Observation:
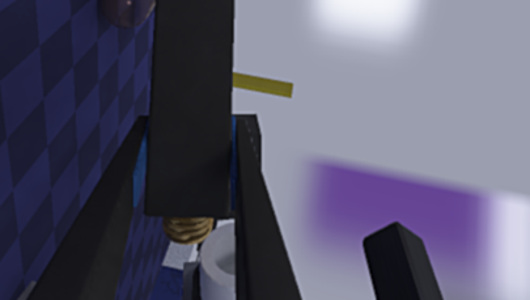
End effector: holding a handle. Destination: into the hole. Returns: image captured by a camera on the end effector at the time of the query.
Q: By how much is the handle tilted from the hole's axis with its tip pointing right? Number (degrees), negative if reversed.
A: -4
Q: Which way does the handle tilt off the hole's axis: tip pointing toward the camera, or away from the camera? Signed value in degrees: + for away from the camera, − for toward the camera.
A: -3
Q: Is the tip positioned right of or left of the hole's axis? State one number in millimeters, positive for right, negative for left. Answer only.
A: -16.3
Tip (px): [187, 227]
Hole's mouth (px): [239, 252]
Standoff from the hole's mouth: 10.3 mm
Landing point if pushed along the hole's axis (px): [188, 252]
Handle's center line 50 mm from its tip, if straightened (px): [180, 90]
